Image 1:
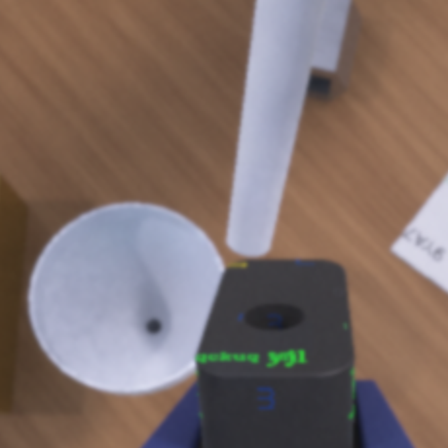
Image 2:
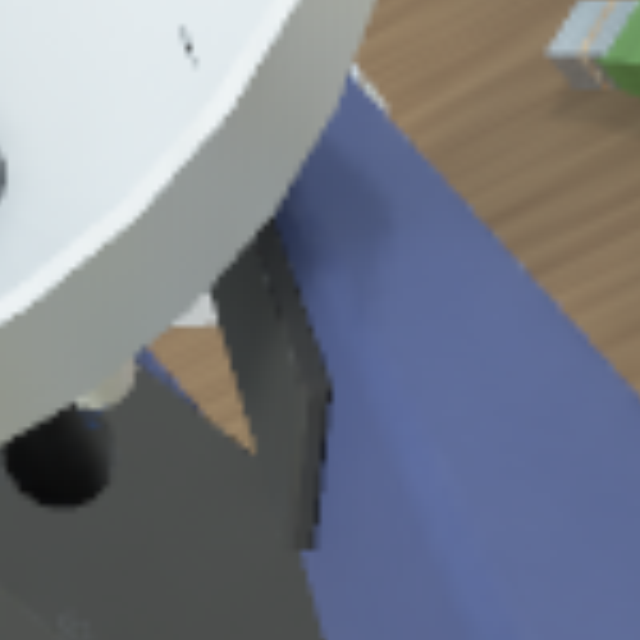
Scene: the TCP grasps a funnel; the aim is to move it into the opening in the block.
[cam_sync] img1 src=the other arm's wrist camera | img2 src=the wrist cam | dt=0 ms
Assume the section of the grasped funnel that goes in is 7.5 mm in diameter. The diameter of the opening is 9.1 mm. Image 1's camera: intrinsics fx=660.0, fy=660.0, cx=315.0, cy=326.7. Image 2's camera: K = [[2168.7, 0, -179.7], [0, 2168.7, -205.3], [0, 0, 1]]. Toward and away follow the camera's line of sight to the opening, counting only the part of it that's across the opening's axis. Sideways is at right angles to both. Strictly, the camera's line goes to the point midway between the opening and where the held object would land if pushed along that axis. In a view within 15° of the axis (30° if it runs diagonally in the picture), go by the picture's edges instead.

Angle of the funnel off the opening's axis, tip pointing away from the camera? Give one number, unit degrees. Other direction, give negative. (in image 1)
+16

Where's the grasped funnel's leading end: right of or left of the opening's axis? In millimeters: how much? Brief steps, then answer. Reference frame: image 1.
Tip at [248, 243], opening at [274, 316]
Gap along the axis ≈ 11.5 mm
Pushed straight in, it lands at [252, 317]
Its miss has a component of 22.1 px left
Scale that way ≈ 6.84 px/mm
Offset = 22.1 / 6.84 = 3.2 mm
So: 3.2 mm left

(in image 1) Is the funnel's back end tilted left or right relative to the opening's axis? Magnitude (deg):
11 degrees right
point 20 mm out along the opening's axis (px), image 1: [269, 181]
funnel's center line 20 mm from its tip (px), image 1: [272, 106]
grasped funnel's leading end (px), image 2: [96, 368]
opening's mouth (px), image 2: [59, 450]
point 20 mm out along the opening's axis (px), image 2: [85, 365]
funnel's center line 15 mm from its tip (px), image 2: [47, 299]
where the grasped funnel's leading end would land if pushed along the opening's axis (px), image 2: [81, 416]
